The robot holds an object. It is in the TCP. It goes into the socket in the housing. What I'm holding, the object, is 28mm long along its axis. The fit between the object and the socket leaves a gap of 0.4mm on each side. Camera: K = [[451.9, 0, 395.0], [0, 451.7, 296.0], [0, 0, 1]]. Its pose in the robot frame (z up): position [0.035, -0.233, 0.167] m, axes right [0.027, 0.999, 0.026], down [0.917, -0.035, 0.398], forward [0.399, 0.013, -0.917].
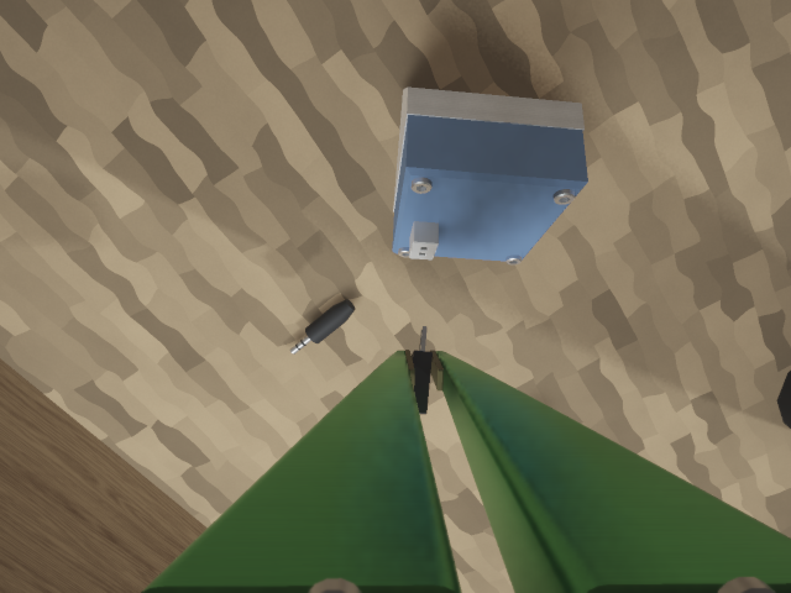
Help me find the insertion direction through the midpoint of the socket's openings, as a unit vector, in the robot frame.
[-0.73, 0.08, -0.68]

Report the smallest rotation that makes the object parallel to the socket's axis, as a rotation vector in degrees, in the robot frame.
[-3, -4, 3]

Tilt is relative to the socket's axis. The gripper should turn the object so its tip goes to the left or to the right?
So the tip goes to the left.

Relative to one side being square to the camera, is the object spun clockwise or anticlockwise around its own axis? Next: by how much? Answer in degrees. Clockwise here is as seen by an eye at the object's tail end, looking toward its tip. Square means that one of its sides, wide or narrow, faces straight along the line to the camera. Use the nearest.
Can't tell exactly from this view: probably between 27.0° clockwise and 3.0° anticlockwise. I'd look again from closer, or from another side.

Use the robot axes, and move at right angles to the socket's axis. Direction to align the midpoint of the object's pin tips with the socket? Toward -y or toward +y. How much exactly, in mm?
-y, 1 mm

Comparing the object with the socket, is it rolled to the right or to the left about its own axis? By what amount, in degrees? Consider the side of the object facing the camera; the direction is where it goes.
Hard to tell from this view: somewhere between 25.0° left and 5.0° right. A closer look or another angle would help.

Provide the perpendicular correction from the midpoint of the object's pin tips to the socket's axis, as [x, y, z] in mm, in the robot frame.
[3.6, -0.7, -4.0]

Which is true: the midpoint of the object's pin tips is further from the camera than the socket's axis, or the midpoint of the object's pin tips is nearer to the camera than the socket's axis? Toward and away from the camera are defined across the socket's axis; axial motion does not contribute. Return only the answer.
nearer

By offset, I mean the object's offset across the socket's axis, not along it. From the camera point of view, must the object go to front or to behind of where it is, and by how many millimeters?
To behind, 5 mm

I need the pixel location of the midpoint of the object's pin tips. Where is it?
(424, 328)

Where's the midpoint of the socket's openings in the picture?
(423, 251)

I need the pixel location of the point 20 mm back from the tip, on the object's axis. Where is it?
(418, 387)

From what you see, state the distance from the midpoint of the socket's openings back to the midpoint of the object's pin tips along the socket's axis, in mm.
31 mm

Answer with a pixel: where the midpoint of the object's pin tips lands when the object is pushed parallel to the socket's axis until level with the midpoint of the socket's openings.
(426, 245)
